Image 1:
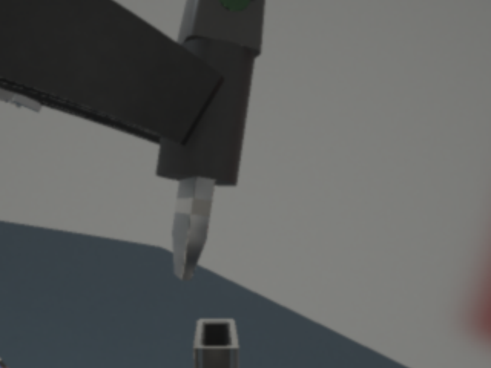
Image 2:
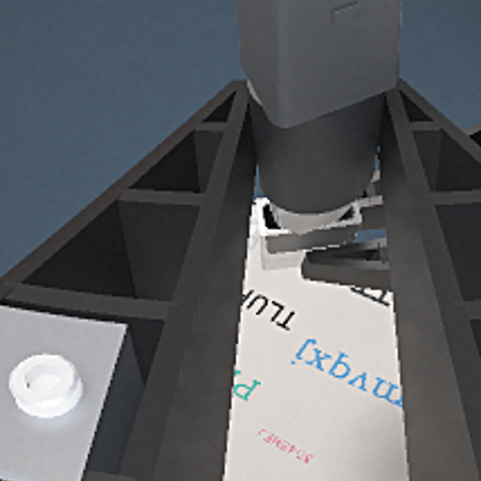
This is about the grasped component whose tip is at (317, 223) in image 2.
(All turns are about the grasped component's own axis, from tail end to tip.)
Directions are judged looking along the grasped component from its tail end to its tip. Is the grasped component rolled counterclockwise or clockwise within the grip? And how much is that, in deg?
counterclockwise, 25°
